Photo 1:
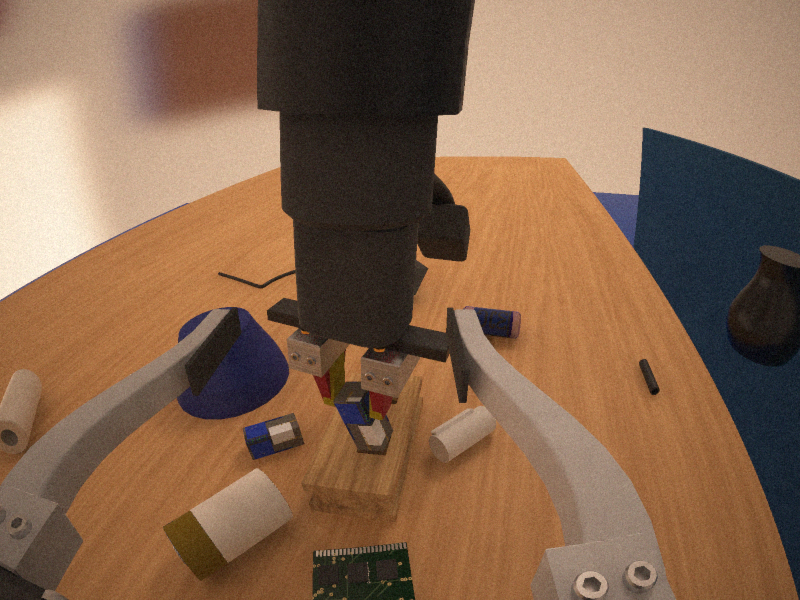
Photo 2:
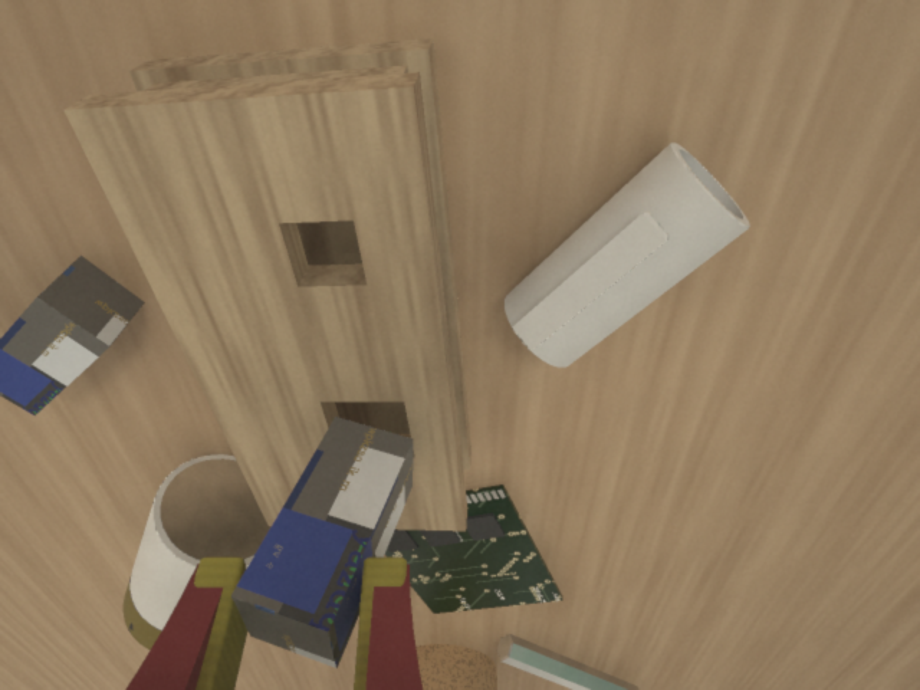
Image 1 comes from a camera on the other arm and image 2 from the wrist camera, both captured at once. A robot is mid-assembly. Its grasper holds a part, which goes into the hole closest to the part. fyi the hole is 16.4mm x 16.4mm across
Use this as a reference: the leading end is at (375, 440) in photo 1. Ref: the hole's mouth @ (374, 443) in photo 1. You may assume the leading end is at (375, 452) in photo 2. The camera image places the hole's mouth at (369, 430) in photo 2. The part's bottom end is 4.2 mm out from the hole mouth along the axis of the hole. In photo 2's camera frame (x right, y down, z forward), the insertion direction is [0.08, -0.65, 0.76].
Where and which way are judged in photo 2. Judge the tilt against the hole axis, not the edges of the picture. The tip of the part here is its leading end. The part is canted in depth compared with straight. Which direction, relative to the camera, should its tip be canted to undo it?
Away from the camera

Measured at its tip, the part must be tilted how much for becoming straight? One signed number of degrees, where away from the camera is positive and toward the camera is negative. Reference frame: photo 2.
+6°

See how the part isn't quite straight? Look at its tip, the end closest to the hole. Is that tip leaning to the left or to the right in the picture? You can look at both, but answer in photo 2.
Right

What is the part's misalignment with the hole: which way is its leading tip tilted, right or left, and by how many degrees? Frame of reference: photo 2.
Right, 11 degrees

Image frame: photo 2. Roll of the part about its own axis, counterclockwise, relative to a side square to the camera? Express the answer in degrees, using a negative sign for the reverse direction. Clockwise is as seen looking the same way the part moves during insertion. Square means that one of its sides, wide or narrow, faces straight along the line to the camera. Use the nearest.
17

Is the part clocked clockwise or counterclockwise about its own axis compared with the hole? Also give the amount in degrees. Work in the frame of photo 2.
clockwise, 9°

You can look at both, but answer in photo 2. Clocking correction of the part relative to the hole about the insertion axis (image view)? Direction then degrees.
CCW 9 deg
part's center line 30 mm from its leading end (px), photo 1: (356, 399)
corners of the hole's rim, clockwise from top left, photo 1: (363, 432), (391, 434), (385, 455), (356, 452)
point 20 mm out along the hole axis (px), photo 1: (369, 416)
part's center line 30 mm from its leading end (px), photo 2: (303, 599)
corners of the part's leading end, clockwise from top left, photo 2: (335, 416), (413, 438), (412, 485), (341, 464)
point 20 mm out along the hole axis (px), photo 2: (347, 518)
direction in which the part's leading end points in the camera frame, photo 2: [0.30, -0.66, 0.69]
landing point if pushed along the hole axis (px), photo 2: (379, 435)
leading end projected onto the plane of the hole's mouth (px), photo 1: (376, 445)

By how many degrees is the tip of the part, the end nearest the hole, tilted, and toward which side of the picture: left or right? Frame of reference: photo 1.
12° to the right

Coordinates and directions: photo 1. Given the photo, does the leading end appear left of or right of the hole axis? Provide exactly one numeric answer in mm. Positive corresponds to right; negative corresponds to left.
1
